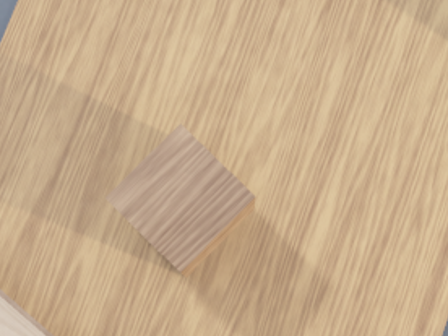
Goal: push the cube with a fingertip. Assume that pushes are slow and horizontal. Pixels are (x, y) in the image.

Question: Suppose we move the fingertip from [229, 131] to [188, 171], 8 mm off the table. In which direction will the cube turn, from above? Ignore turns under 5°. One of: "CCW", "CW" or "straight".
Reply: CCW
